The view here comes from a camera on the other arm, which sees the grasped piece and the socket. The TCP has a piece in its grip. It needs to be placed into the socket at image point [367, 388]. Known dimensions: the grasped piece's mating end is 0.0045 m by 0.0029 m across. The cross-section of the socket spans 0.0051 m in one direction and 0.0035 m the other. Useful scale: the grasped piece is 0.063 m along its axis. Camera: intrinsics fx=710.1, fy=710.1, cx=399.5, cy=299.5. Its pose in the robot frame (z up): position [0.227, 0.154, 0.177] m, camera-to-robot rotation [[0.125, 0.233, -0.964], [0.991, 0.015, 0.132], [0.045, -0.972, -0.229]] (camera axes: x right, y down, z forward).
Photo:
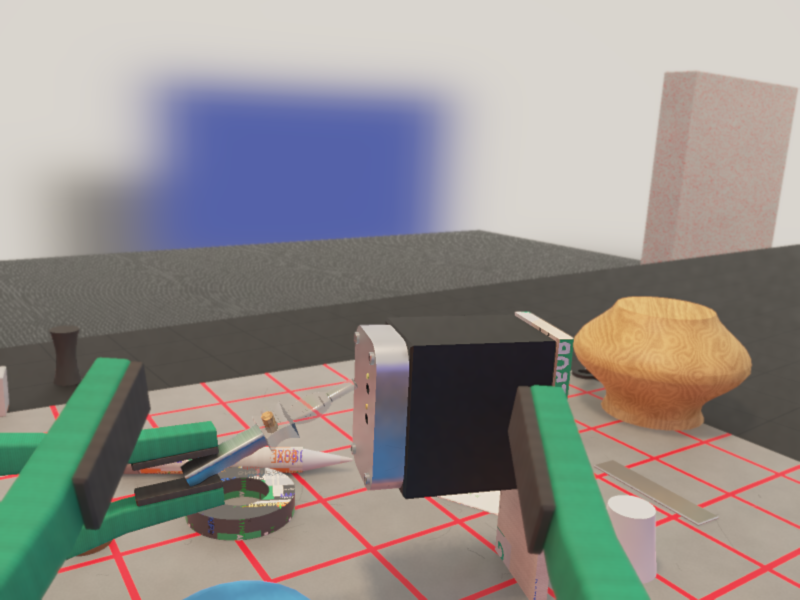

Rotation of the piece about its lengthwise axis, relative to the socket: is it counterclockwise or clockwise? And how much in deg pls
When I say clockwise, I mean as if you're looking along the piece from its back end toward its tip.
Unclear from this view: somewhere between 42 degrees clockwise and 6 degrees clockwise. I'd look again from closer, or from another side.
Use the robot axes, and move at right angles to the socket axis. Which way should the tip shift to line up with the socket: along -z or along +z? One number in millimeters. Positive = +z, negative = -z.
-3.3
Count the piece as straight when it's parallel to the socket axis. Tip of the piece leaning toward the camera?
No
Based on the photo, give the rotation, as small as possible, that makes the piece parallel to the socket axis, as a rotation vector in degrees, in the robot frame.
[-22, -3, -13]
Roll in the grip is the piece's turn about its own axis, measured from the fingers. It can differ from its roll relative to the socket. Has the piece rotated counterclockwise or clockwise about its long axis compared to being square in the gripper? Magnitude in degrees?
Can't tell exactly from this view: somewhere between 54 degrees clockwise and 17 degrees clockwise. I'd look again from closer, or from another side.
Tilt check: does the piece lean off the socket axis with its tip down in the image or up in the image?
up
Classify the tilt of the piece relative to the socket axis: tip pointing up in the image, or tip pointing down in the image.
up
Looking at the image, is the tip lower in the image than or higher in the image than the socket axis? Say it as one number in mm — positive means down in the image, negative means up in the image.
-2.2
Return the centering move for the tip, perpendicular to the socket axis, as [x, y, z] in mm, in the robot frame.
[-2.5, -0.3, -3.3]
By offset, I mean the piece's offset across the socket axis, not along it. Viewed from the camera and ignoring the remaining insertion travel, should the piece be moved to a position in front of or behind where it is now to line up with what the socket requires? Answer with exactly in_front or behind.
behind
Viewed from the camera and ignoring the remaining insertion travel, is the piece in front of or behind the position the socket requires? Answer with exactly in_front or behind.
in_front
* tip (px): (354, 382)
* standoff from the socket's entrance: 5.3 mm
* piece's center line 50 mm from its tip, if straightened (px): (206, 389)
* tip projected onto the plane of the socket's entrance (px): (369, 382)
